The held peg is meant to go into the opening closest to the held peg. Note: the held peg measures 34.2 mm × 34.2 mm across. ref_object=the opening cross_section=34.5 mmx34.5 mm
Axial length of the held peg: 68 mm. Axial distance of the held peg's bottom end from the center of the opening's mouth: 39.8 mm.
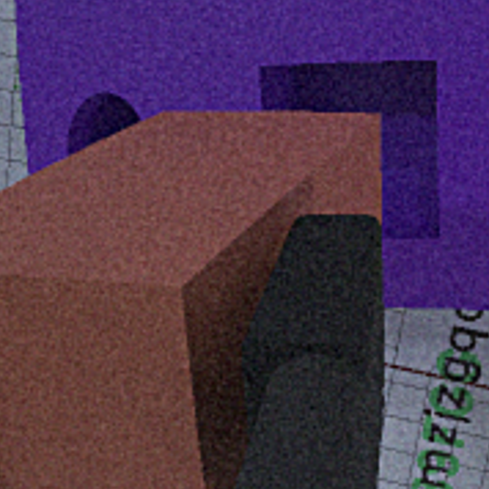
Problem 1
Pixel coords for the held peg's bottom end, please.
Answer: (273, 220)

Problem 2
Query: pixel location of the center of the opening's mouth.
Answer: (349, 151)

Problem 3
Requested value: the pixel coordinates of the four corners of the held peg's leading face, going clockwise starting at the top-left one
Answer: (165, 110), (380, 113), (383, 330), (183, 313)

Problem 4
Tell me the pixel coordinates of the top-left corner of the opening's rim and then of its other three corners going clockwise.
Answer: (259, 65), (436, 60), (439, 239), (268, 237)

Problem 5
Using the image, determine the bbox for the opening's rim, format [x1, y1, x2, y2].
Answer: [259, 60, 439, 239]

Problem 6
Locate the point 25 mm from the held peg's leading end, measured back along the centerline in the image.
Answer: (211, 278)

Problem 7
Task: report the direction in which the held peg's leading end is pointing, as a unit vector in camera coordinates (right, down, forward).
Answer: [0.21, -0.40, 0.89]

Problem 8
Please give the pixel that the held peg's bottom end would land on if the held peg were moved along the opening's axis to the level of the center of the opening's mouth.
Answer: (333, 177)

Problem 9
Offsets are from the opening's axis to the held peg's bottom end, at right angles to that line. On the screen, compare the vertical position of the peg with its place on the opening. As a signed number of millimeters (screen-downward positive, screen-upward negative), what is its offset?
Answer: +5.3 mm

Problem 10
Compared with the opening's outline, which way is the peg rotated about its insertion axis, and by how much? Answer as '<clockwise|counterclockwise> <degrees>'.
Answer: clockwise 2

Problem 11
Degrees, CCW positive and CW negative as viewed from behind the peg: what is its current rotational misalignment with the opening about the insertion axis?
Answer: -2°

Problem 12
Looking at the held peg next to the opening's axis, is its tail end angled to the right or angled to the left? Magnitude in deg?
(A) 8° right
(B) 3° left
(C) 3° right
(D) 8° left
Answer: B

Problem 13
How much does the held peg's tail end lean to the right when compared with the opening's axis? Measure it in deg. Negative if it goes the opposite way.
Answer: -3
